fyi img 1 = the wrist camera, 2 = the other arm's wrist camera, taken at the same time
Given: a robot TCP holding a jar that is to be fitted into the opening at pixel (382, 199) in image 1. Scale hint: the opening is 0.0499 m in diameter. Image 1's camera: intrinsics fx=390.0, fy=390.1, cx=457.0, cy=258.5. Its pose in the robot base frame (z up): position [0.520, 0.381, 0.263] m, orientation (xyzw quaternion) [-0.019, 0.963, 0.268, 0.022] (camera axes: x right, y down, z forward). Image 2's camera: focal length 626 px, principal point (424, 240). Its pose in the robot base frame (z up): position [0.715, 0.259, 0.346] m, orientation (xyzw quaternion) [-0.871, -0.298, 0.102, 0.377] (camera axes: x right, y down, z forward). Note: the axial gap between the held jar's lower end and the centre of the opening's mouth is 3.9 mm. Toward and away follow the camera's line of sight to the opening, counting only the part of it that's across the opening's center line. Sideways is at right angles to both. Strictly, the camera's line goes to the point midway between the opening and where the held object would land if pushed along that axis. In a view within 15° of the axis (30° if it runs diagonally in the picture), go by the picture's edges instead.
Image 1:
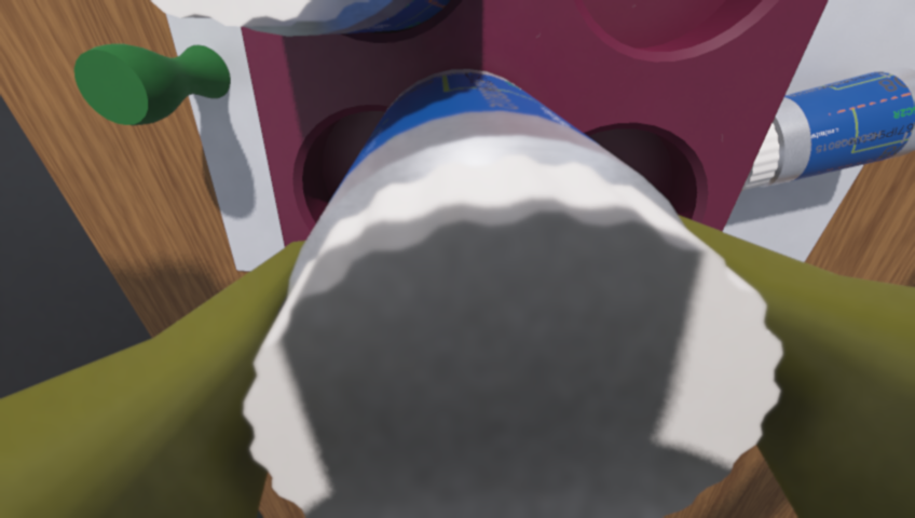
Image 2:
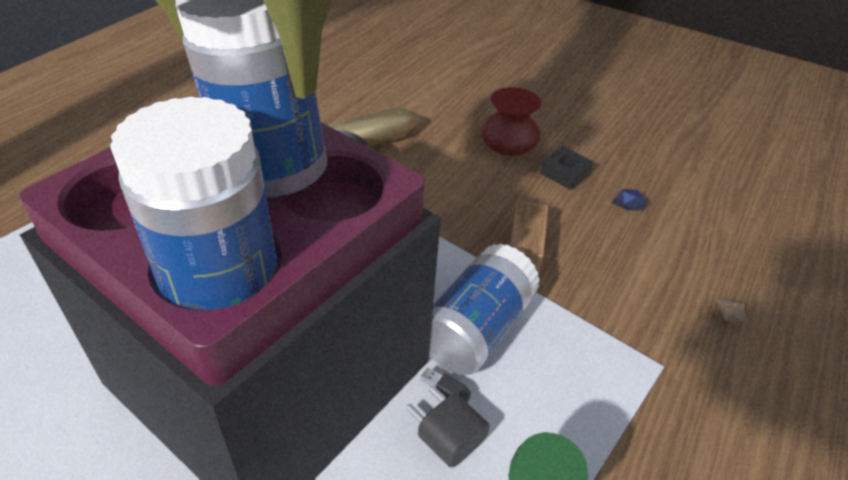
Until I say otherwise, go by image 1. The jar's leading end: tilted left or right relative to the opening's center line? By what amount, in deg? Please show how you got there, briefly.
Leading end at (462, 166)
50 mm back along its center line: (479, 260)
If it were straight, that would be at (449, 262)
The difference has a component of 26.7 px right
At about 6.04 px/mm, that's 26.7 / 6.04 = 4.4 mm
Its tail end leans asin(4.4 / 50) = 5° that way, so its leading end points left
=> Left, 5 degrees

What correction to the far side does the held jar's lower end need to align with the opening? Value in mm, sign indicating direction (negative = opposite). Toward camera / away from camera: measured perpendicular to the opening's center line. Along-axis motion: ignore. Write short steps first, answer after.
Image 1: leading end at (462, 166), opening at (382, 199)
Image 2: leading end at (276, 169), opening at (331, 183)
Let g be the gap along the axis, d the offset away from image 1's camera, and s the offset to the right in image 1
s ≈ 17.7 mm
In image 1 it looks -18.6 mm out along the axis: 0.44 g + 0.88 d - 0.15 s = -18.6
In image 2 it looks 8.1 mm out along the axis: 0.78 g + 0.25 d + 0.57 s = 8.1
Solving: g = 3.9 mm, d = -20.1 mm
=> 20.1

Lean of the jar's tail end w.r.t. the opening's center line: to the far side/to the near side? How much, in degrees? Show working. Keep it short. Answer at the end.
Leading end at (462, 166)
50 mm back along its center line: (479, 260)
If it were straight, that would be at (449, 262)
The difference has a component of 12.1 px to the near side
At about 5.33 px/mm, that's 12.1 / 5.33 = 2.3 mm
Its tail end leans asin(2.3 / 50) = 3° that way, so its leading end points to the far side
=> Near side, 3 degrees
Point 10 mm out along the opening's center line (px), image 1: (374, 213)
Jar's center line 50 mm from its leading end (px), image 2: (254, 72)
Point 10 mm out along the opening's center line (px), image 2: (330, 166)
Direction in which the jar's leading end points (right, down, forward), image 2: [0.04, 0.75, 0.66]
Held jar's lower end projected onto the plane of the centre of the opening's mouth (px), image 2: (277, 175)
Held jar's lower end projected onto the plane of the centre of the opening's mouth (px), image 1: (462, 162)

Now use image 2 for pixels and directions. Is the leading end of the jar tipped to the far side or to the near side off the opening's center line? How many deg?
Near side, 4 degrees

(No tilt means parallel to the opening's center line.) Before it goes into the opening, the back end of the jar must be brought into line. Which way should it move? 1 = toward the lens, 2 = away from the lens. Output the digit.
1

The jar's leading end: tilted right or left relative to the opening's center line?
Right
